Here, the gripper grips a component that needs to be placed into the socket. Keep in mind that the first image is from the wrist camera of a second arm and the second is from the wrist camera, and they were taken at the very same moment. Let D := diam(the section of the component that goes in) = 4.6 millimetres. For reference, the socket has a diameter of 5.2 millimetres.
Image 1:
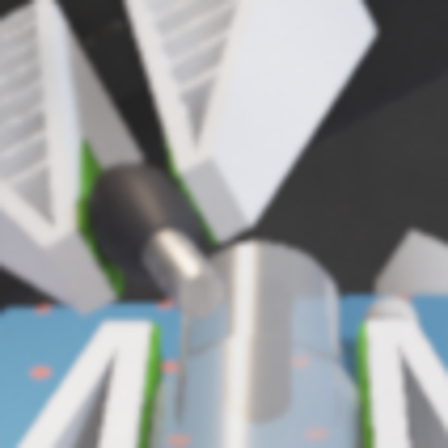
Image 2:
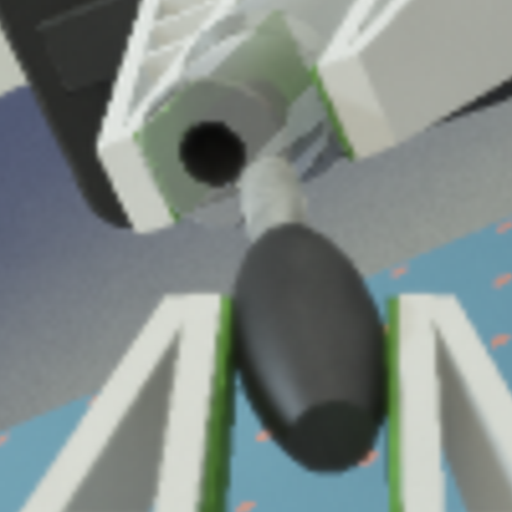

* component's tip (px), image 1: [200, 296]
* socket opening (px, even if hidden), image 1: [260, 303]
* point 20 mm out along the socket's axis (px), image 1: [264, 172]
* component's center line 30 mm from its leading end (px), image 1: [127, 202]
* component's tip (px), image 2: [268, 179]
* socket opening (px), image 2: [212, 154]
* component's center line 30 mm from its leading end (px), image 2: [322, 399]
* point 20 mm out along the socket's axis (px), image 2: [120, 247]
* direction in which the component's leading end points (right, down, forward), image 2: [-0.16, -0.48, 0.86]
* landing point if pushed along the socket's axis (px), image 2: [284, 160]
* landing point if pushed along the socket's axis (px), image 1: [198, 327]

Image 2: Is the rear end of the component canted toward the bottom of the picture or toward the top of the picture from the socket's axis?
down

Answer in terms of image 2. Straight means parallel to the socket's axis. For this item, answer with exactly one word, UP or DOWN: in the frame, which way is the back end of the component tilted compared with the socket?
DOWN

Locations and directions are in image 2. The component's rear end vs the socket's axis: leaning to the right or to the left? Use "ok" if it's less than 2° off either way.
right

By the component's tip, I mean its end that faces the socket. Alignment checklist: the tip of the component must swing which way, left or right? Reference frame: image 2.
right

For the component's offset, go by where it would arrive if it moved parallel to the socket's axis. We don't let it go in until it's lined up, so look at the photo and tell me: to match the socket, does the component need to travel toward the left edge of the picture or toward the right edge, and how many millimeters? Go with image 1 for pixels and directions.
Toward the right edge, 5.1 mm

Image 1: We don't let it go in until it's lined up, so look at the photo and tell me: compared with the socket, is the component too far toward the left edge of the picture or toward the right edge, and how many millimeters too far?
Toward the left edge, 5.1 mm
